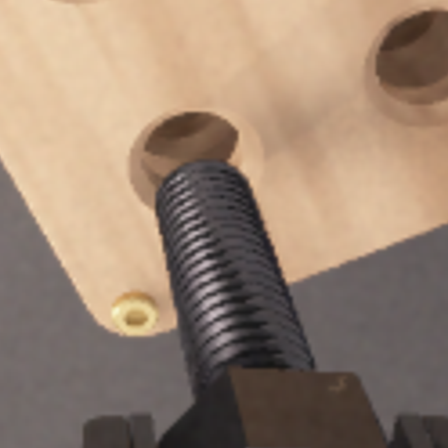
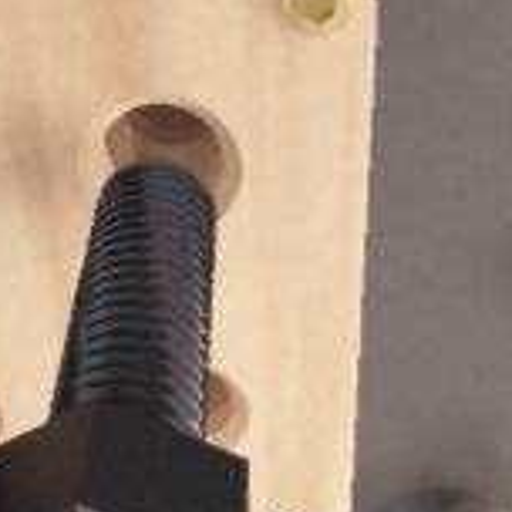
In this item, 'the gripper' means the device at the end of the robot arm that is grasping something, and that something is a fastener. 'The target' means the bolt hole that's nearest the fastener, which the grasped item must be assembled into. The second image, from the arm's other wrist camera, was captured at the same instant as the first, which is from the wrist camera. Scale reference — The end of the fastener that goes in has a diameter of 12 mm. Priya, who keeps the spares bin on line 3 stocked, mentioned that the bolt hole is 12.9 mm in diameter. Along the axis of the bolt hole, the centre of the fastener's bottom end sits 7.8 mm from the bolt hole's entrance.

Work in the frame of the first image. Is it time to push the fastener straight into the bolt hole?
Yes. It's lined up and straight, so guide it straight in.

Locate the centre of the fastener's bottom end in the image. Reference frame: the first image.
[202, 199]

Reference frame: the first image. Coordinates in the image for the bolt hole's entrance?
[195, 164]

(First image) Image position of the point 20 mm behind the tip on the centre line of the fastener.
[232, 306]

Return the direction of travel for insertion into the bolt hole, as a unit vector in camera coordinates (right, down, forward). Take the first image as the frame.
[0.00, -0.45, 0.89]

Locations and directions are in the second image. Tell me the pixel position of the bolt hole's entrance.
[160, 170]

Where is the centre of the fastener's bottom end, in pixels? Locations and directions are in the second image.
[157, 209]

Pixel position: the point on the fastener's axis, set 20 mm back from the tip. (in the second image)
[139, 335]

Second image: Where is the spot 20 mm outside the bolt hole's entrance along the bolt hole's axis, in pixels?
[143, 281]

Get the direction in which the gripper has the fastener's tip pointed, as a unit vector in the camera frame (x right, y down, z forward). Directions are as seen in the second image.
[0.00, -0.65, 0.76]

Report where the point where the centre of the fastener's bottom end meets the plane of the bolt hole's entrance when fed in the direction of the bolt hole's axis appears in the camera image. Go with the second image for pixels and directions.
[163, 170]

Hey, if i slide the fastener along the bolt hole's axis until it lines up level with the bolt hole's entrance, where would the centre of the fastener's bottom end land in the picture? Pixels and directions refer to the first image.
[193, 165]
